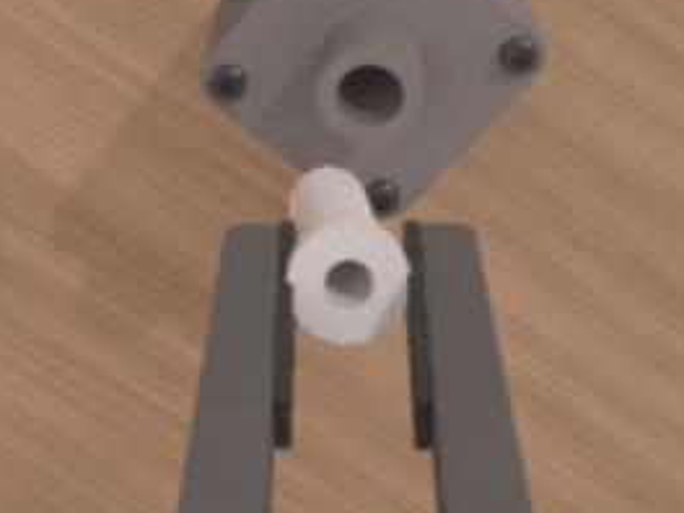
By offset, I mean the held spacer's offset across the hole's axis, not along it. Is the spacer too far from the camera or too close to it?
Too far from the camera, by 3 mm.
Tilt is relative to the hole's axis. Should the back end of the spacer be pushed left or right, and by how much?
Left, 6°
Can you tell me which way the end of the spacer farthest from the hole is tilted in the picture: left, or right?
Right
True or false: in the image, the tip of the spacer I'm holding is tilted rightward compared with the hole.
False
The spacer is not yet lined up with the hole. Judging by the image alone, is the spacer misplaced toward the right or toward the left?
Toward the left
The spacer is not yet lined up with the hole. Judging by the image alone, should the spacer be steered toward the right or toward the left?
Toward the right
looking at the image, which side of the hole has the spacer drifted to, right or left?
left
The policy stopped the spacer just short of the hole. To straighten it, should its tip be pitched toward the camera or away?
Its tip should be pitched toward the camera.
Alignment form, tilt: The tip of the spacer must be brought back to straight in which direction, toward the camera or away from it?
The tip must be brought back 12° toward the camera.
